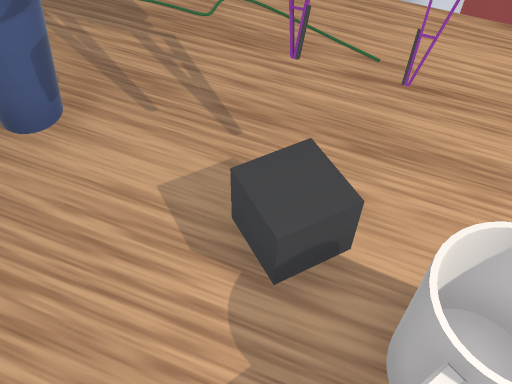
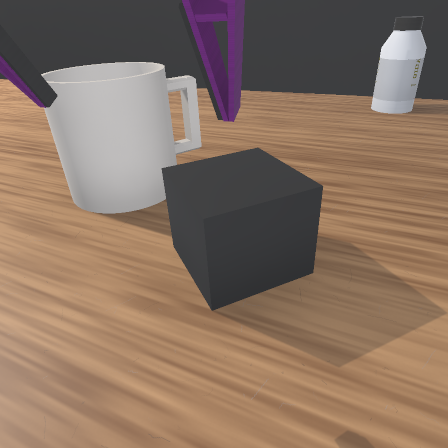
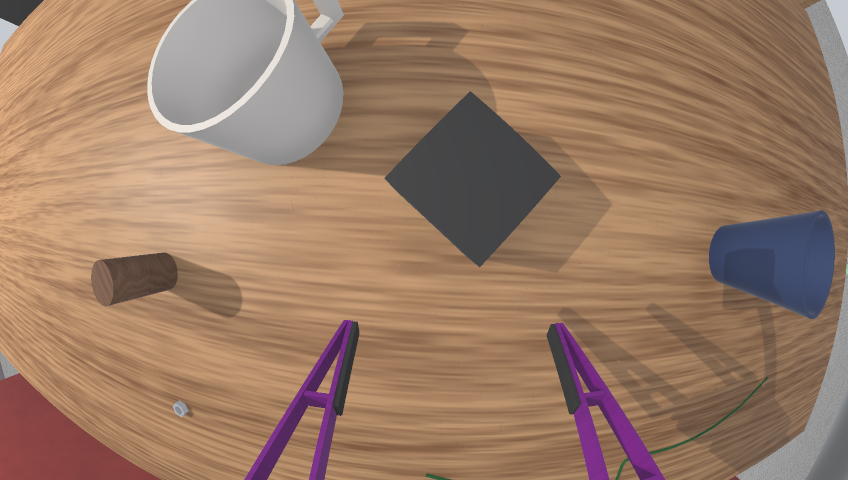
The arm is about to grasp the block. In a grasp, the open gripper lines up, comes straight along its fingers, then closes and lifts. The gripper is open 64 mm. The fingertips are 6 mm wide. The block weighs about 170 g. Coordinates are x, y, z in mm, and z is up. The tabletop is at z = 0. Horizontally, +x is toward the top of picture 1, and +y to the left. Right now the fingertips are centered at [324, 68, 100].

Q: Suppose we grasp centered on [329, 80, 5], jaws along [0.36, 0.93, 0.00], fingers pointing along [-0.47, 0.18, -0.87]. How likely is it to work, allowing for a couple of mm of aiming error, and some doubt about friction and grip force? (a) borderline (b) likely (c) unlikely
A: c
